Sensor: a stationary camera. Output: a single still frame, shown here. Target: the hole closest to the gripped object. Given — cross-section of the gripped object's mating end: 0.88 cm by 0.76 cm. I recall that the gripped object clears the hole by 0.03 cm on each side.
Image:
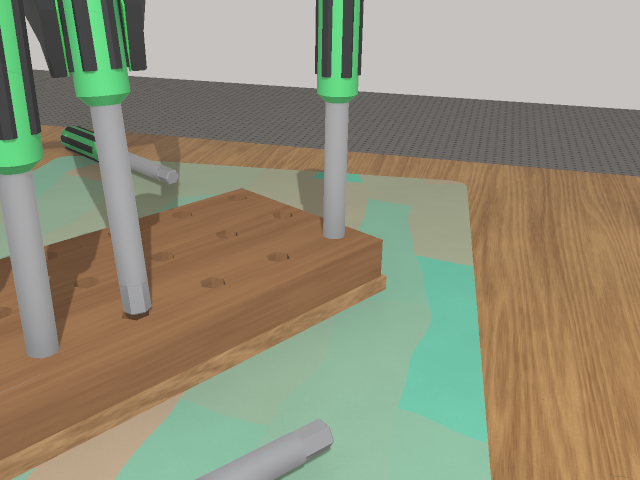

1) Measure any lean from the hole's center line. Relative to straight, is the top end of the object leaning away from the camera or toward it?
It leans 8 degrees away from the camera.

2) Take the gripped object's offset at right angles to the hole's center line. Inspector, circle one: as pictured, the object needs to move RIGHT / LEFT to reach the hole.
Left

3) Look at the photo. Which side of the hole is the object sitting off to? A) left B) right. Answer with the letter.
B

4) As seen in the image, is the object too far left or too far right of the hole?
Too far right

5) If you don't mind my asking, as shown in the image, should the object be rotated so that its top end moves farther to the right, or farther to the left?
Its top end should move 3° farther to the right.
